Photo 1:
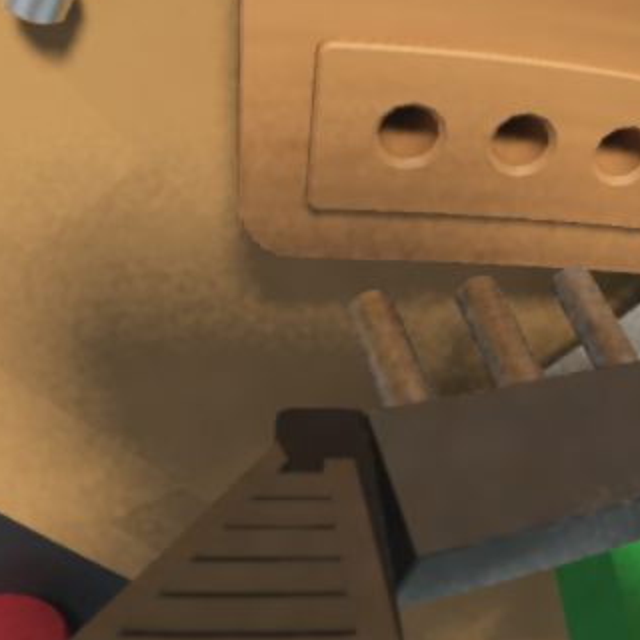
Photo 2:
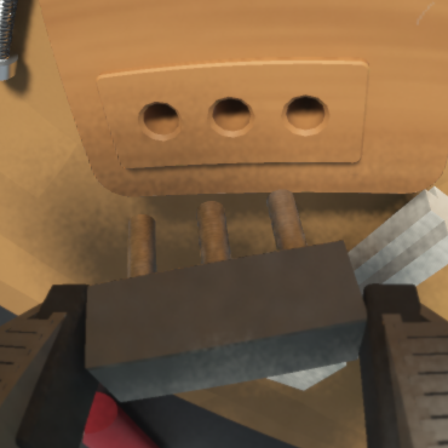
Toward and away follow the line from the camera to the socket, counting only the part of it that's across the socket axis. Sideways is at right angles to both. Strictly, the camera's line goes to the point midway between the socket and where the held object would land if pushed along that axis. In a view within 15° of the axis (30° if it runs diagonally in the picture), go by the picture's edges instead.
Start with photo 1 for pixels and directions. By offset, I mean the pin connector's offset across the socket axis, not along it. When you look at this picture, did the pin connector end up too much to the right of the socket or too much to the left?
left

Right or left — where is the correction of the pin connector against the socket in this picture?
Right

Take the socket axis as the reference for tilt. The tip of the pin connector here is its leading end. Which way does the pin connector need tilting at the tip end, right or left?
Right

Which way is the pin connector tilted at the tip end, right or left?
Left

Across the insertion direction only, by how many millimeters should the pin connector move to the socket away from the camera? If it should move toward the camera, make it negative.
-9.4 mm

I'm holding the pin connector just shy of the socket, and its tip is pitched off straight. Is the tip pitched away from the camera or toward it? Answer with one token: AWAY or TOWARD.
TOWARD

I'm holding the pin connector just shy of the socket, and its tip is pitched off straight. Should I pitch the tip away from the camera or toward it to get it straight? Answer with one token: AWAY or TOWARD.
AWAY

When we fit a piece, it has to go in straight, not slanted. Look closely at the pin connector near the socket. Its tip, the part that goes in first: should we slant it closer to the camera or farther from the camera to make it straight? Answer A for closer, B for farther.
B
